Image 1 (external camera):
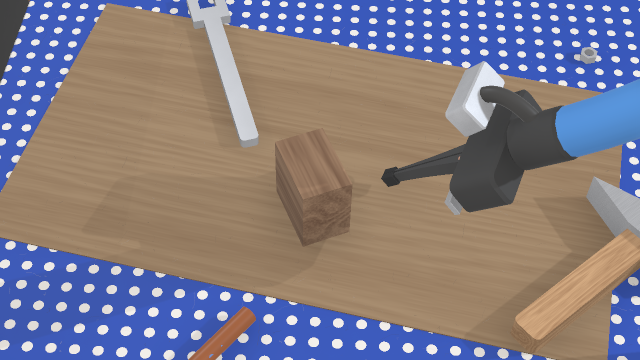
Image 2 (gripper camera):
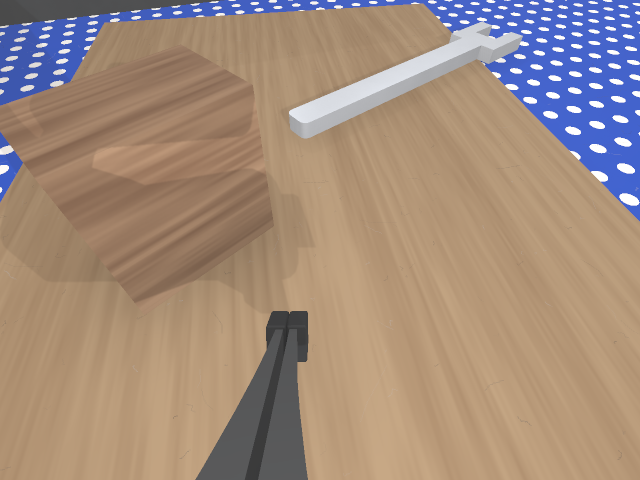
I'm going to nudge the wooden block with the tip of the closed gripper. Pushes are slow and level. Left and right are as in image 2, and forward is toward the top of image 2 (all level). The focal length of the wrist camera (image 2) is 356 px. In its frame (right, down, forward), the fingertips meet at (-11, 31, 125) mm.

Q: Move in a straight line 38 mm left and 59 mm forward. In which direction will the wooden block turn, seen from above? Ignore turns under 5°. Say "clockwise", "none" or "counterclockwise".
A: counterclockwise

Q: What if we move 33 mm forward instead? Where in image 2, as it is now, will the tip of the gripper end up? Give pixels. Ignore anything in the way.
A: (295, 253)

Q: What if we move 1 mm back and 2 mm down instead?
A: (290, 333)

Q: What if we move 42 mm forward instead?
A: (295, 235)

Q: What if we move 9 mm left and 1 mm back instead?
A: (264, 330)
